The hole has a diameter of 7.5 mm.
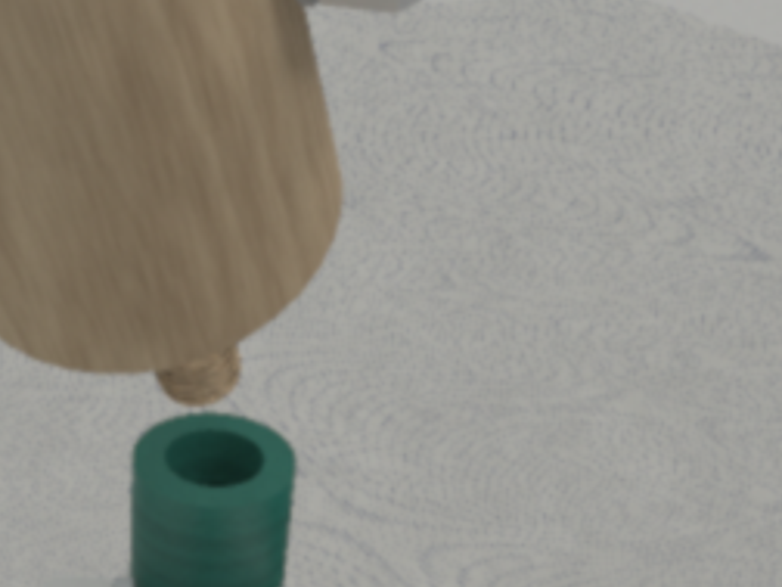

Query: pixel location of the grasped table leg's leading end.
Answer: [200, 372]
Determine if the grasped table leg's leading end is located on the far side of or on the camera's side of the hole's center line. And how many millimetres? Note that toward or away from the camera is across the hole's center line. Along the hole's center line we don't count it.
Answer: camera's side, 3.3 mm
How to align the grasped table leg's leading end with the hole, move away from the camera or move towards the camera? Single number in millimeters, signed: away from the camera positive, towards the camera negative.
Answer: 3.3
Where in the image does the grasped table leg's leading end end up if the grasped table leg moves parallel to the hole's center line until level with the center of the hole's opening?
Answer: [194, 482]
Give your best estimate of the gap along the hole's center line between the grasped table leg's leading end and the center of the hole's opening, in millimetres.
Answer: 9.4 mm
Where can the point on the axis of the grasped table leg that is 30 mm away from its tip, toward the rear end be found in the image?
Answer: [88, 41]
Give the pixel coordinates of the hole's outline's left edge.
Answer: [164, 454]
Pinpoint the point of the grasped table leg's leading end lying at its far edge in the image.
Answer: [198, 337]
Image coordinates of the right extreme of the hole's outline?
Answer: [264, 460]
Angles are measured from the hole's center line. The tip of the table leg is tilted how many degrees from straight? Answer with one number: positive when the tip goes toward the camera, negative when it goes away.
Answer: -26°
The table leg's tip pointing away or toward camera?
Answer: away
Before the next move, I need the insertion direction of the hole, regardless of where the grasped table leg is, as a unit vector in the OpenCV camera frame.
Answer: [-0.08, 0.83, 0.55]
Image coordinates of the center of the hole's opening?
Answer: [214, 457]
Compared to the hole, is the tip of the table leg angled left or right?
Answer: Right.
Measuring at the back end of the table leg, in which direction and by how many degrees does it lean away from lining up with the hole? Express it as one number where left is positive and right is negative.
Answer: +12°
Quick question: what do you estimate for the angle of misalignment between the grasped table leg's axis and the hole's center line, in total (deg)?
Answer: 29°
